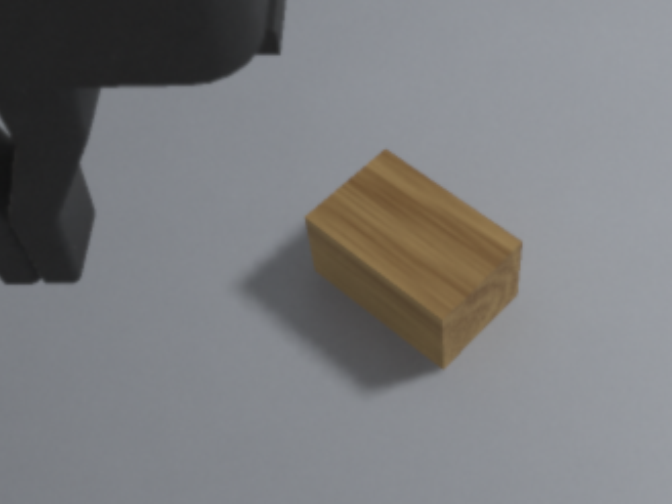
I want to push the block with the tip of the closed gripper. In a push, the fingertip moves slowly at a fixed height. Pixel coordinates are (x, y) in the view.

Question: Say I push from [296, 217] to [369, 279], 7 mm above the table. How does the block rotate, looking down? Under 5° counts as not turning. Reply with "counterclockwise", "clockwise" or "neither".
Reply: counterclockwise
